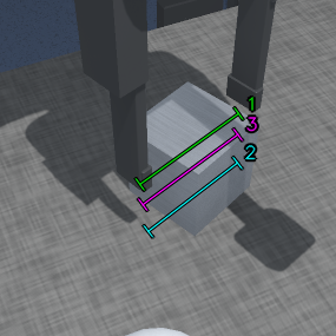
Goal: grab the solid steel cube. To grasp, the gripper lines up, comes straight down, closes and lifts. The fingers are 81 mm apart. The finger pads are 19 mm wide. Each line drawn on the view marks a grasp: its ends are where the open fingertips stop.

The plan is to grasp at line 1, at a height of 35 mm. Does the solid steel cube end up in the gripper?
Yes
